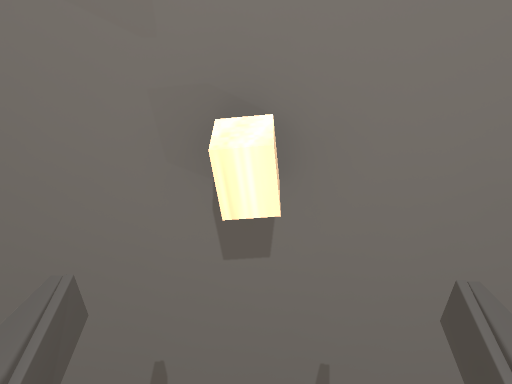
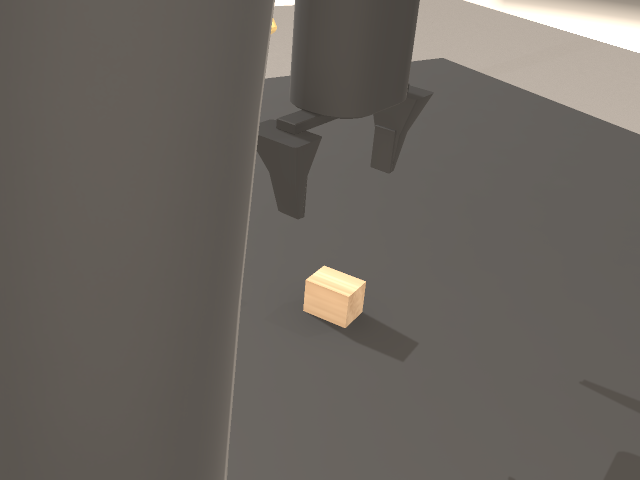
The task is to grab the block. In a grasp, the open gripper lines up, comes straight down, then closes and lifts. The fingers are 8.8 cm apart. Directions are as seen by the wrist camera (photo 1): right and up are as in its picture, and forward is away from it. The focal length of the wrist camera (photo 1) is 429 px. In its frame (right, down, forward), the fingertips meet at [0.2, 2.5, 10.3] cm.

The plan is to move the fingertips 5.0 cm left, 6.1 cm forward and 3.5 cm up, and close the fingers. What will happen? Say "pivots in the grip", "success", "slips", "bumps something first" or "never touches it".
bumps something first

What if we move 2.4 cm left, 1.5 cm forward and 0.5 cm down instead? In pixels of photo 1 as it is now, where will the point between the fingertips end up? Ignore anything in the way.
[176, 303]

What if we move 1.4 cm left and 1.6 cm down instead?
[206, 363]
